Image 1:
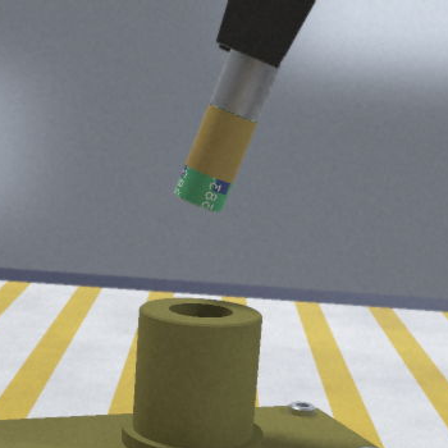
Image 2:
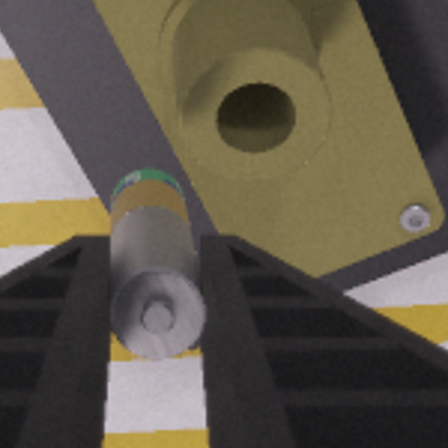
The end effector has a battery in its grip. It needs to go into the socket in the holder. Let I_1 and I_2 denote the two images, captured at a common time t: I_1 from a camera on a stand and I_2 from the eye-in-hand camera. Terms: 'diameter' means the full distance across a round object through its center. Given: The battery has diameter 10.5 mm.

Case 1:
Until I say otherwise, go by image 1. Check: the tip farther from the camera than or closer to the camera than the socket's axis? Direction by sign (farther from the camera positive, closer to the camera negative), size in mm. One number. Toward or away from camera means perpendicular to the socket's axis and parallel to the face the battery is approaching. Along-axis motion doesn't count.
17.5

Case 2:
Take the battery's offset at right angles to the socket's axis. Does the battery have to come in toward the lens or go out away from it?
in

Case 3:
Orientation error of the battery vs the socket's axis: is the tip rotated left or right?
left

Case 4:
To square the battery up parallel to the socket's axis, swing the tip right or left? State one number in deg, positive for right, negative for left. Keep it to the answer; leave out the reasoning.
18

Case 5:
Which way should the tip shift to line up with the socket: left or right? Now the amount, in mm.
right, 2.2 mm

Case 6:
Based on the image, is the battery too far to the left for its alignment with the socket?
Yes
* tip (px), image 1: (197, 203)
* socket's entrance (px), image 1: (200, 310)
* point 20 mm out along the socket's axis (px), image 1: (208, 206)
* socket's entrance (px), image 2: (256, 118)
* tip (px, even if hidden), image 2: (148, 203)
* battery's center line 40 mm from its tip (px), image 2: (156, 301)
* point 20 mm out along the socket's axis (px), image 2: (272, 188)
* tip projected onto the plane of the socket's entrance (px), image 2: (143, 137)
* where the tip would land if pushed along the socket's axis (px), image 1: (191, 291)
